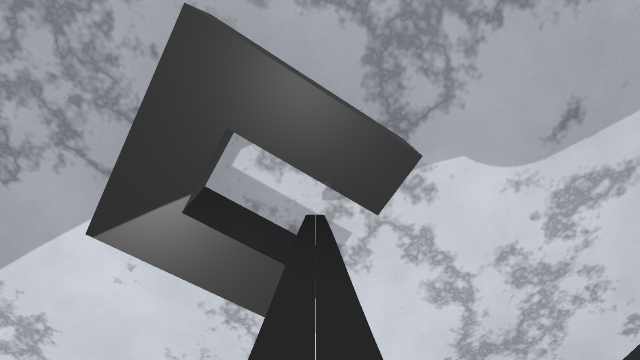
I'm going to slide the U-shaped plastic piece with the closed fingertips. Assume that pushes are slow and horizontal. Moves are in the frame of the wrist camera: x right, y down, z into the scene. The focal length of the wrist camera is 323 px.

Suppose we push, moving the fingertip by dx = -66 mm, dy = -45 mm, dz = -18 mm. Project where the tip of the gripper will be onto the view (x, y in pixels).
(146, 108)

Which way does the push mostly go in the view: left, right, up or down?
left

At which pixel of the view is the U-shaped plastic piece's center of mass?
(242, 176)

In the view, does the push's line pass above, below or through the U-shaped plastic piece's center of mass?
Through it

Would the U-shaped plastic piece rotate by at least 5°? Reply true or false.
false
